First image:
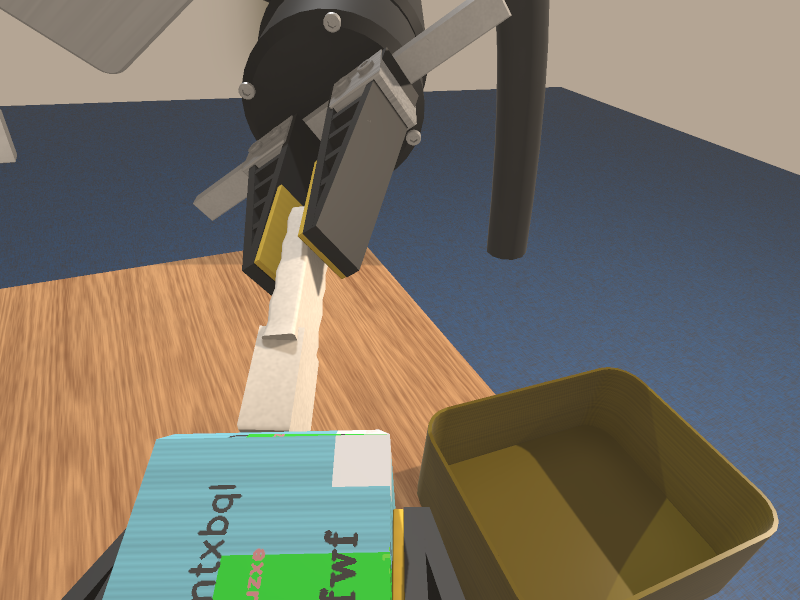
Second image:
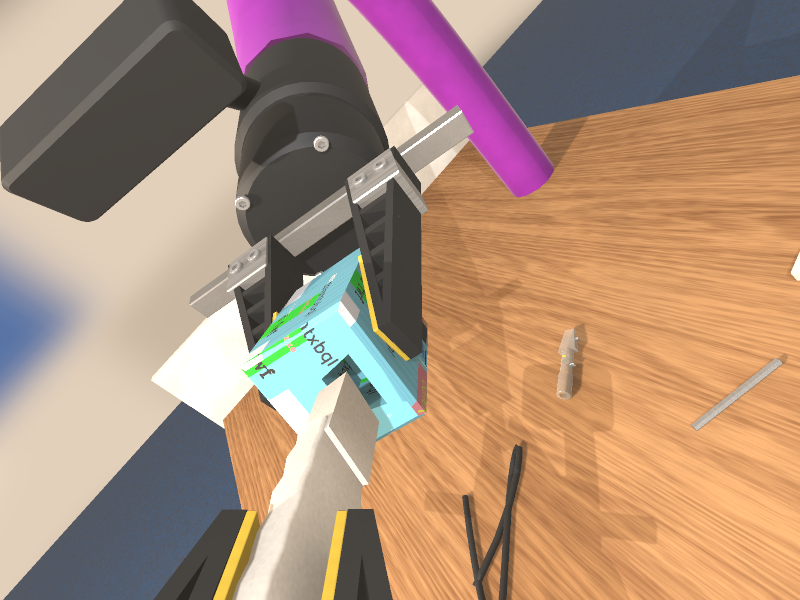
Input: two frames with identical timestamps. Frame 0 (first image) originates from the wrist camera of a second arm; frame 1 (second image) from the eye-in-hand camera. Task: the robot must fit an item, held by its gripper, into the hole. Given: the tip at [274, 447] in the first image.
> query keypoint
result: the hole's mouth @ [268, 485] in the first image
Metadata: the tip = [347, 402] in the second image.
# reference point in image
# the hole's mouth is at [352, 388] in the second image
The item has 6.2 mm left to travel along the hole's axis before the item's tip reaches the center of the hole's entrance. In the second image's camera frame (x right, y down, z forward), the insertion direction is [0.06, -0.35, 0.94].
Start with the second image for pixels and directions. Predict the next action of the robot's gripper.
Twist the item 6° anticlockwise, as seen from its tail end. Then guide it straight in.
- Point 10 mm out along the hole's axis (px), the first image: [278, 426]
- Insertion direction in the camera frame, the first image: [0.01, 0.74, -0.68]
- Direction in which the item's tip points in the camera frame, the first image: [0.01, 0.74, -0.68]
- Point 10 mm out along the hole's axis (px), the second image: [345, 413]
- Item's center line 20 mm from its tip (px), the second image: [330, 463]
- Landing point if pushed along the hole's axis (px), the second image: [351, 388]
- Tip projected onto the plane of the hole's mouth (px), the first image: [268, 485]
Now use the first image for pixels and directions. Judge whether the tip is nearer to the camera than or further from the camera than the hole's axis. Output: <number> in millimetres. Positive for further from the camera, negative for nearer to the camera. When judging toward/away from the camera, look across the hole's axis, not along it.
-0.1
